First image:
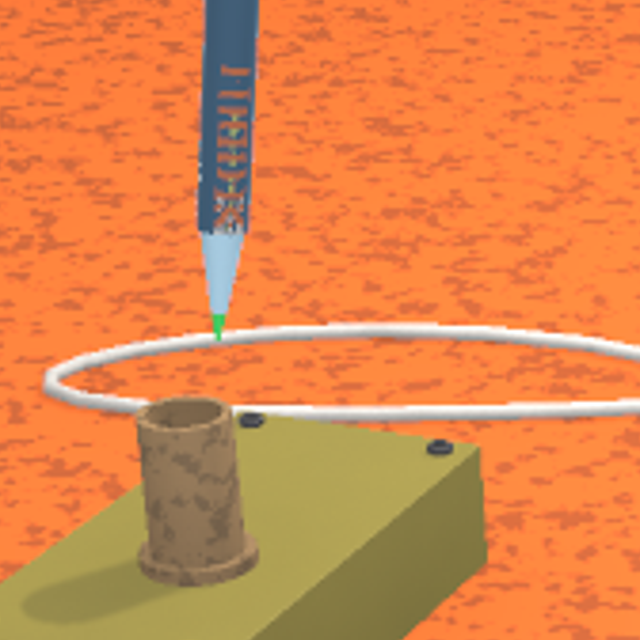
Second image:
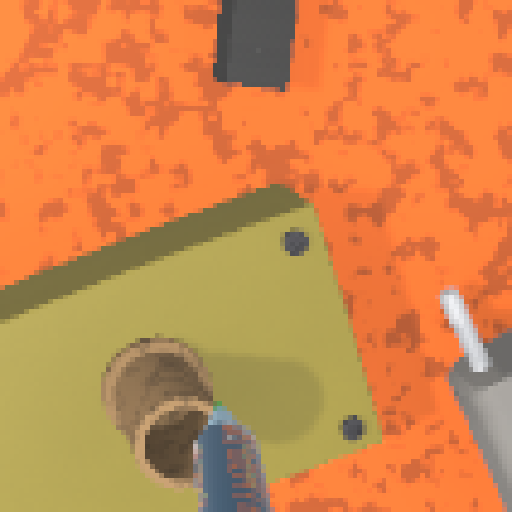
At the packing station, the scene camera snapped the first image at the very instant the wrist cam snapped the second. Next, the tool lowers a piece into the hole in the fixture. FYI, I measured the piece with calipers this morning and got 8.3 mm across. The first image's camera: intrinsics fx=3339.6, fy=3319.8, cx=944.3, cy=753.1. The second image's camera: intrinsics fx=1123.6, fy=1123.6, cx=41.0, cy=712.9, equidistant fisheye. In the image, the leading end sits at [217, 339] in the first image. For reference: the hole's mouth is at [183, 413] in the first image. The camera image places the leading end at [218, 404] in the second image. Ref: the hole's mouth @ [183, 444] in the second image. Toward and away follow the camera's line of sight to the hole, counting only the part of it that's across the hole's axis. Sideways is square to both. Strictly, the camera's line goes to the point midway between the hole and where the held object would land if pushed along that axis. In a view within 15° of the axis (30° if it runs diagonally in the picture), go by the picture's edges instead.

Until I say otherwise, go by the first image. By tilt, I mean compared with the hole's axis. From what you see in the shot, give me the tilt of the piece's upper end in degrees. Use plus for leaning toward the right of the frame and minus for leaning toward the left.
7.7°

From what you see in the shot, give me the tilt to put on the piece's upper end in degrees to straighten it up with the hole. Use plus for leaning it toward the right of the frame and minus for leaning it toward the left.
-7.7°

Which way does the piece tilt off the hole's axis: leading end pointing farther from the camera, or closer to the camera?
closer

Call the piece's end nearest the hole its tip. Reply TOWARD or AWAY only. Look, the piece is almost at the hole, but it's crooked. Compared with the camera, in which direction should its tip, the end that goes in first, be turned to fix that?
AWAY

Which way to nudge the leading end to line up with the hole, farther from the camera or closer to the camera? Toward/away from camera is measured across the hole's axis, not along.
farther

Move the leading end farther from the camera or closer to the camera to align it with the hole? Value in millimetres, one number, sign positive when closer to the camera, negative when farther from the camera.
-11.3
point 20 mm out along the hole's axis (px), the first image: [171, 299]
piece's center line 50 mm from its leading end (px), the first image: [230, 29]
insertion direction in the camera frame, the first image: [-0.01, 0.88, 0.47]
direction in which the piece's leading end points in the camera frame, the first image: [-0.12, 0.92, 0.36]
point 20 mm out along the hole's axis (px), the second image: [208, 496]
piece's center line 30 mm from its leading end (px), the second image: [232, 488]
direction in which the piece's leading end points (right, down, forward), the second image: [0.09, -0.58, 0.81]
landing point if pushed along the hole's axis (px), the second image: [195, 367]
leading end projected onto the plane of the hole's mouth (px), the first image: [227, 435]
